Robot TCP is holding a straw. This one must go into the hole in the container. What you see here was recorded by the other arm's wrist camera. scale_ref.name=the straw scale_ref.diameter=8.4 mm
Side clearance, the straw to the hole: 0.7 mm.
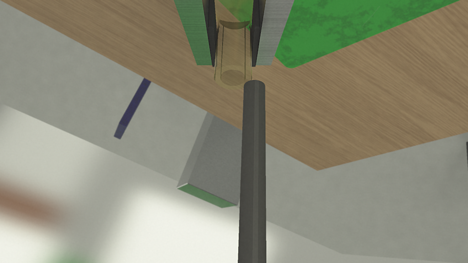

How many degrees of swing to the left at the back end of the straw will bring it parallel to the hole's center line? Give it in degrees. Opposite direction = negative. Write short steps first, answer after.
Tip at (254, 86)
50 mm back along its center line: (252, 216)
If it were straight, that would be at (256, 215)
The difference has a component of 3.8 px to the left
At about 3.22 px/mm, that's 3.8 / 3.22 = 1.2 mm
Its back end leans asin(1.2 / 50) = 1° that way, so its tip points to the right
=> -1
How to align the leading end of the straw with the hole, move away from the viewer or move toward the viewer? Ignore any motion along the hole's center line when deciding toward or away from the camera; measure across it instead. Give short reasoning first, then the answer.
Tip at (254, 86), hole at (232, 78)
Gap along the axis ≈ 1.5 mm
Pushed straight in, it lands at (254, 83)
Its miss has a component of 5.5 px away from the viewer
Scale that way ≈ 1.63 px/mm
Offset = 5.5 / 1.63 = 3.4 mm
=> toward
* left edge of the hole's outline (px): (220, 78)
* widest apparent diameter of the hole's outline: 25 px
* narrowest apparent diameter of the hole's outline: 16 px
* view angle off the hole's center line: 51°
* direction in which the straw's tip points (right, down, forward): [0.04, -0.88, 0.47]
